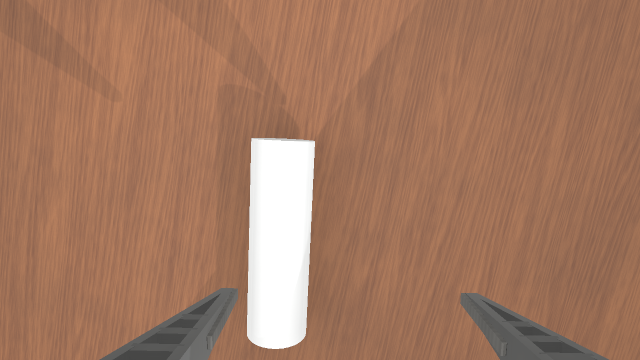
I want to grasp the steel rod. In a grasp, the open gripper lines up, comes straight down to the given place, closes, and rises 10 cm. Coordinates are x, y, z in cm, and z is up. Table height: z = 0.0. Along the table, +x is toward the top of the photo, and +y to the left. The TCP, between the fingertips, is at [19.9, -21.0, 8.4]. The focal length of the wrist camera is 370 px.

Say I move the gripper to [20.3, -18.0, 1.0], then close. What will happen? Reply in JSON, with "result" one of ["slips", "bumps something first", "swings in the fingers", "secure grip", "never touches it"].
{"result": "secure grip"}

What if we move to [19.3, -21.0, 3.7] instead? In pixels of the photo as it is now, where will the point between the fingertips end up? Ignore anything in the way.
[342, 263]

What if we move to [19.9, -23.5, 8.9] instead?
[418, 302]
